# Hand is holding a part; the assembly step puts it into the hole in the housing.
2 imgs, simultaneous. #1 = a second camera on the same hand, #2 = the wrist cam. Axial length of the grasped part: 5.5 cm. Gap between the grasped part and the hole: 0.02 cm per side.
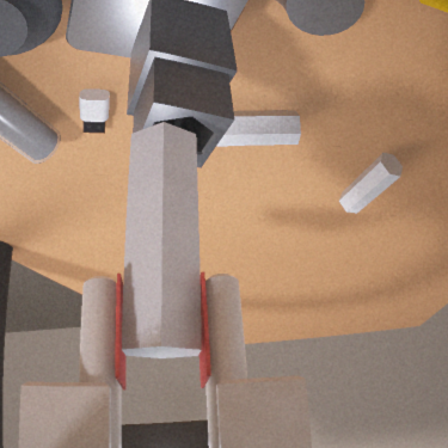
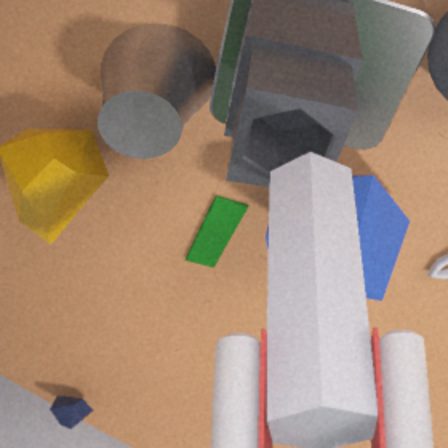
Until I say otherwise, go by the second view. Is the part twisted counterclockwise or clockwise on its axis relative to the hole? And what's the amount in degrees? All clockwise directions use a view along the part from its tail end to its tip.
counterclockwise, 16°
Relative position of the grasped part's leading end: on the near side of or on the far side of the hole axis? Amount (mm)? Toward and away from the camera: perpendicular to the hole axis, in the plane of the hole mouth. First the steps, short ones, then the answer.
The second view: tip at [311, 186], hole at [287, 146]
The first view: tip at [163, 144], hole at [180, 138]
Let g be the gap along the axis, d the offset away from the second view's camera, and s the offset to the right in the second view
s ≈ 5.0 mm
In the second view it looks 8.6 mm out along the axis: 0.63 g + 0.78 d - 0.03 s = 8.6
In the first view it looks 1.5 mm out along the axis: 0.79 g - 0.61 d - 0.05 s = 1.5
Solving: g = 6.7 mm, d = 5.8 mm
=> far side, 5.8 mm
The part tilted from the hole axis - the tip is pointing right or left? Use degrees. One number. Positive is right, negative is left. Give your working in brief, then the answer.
Tip at [311, 186]
50 mm back along its center line: [321, 400]
If it were straight, that would be at [316, 401]
The difference has a component of 4.6 px right
At about 6.14 px/mm, that's 4.6 / 6.14 = 0.7 mm
Its tail end leans asin(0.7 / 50) = 1° that way, so its tip points left
=> -1
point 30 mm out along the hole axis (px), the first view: [182, 231]
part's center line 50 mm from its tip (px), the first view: [161, 329]
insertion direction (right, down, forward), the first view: [-0.02, -0.96, 0.28]
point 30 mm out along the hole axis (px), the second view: [285, 251]
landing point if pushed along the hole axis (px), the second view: [310, 166]
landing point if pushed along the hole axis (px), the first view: [163, 125]
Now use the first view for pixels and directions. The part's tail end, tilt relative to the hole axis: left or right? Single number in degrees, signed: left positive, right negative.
1
